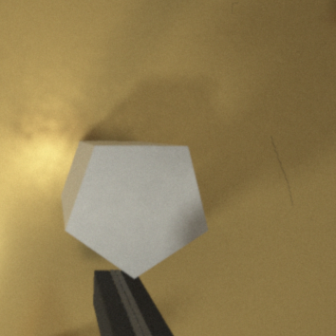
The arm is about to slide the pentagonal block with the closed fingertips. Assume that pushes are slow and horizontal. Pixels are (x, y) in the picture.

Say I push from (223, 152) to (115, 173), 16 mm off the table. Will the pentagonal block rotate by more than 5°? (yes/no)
yes
